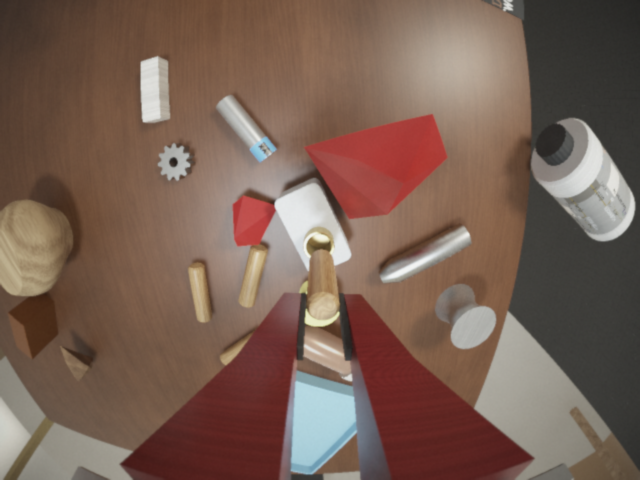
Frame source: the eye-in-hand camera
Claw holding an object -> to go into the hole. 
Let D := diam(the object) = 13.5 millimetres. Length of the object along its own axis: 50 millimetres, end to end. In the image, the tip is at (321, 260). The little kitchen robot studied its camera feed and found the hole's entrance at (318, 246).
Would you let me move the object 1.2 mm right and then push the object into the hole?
Not yet. That move goes the wrong way. Move the object 1.2 mm left. Then push it straight in.
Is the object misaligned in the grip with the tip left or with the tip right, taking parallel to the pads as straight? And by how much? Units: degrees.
0°
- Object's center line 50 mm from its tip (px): (322, 308)
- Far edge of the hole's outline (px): (319, 258)
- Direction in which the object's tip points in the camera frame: [-0.01, -0.32, 0.95]
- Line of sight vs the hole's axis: 21°
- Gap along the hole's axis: 19.9 mm
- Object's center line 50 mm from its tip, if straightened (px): (323, 309)
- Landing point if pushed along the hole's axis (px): (320, 247)
